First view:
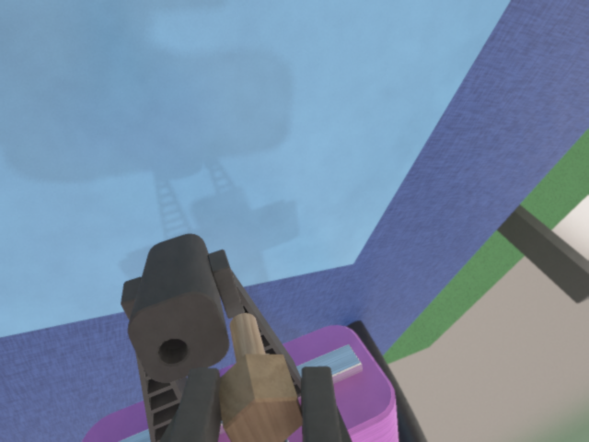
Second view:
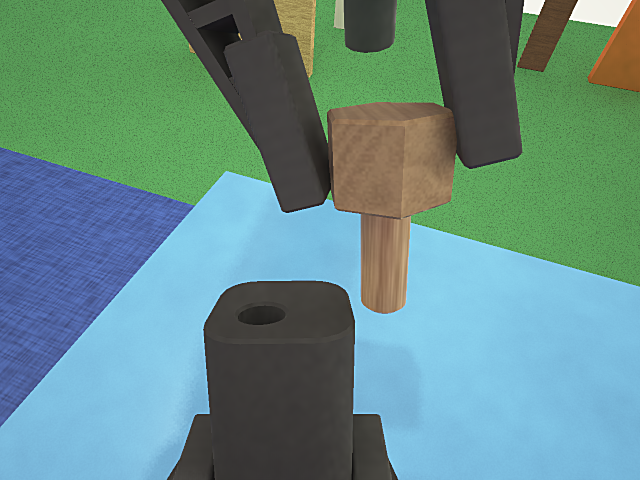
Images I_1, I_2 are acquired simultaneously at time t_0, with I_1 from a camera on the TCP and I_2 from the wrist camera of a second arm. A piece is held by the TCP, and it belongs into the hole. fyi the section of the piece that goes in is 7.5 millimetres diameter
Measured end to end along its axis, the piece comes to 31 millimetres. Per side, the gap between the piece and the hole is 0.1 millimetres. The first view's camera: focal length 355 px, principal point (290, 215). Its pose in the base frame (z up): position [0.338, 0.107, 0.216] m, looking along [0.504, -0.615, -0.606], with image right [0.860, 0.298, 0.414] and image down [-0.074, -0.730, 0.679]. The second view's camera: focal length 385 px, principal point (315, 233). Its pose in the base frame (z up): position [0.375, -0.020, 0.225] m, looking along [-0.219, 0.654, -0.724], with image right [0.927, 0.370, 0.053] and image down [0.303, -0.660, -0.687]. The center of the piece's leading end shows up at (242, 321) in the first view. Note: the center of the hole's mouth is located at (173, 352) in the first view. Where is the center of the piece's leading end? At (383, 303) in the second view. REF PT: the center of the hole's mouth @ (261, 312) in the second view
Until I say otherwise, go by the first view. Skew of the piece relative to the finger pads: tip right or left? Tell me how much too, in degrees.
Left, 15°
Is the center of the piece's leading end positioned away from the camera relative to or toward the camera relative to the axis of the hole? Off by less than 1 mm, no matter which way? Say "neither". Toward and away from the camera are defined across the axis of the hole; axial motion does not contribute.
Toward
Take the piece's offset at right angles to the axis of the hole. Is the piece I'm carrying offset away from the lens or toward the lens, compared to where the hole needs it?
It's offset toward the lens.
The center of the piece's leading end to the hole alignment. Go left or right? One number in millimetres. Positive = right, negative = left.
-19.6
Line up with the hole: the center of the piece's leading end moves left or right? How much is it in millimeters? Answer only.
Left, 19.6 mm
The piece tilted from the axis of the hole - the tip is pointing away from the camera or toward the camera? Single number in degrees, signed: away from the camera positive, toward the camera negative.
-13
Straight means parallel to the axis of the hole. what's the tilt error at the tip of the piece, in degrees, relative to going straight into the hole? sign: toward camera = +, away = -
+13°
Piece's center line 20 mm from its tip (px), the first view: (256, 380)
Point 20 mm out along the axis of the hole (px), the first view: (170, 405)
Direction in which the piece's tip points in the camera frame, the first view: [-0.28, -0.44, 0.86]
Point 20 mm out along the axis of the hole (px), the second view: (257, 191)
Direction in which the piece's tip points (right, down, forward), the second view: [0.05, 0.90, 0.43]
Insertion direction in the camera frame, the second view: [0.00, 0.97, 0.23]
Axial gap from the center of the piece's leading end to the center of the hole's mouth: 0.8 mm
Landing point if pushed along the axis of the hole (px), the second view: (382, 307)
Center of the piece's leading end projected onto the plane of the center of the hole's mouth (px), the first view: (242, 320)
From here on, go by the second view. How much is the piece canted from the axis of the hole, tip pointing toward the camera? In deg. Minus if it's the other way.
-12
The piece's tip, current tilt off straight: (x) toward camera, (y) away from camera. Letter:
y
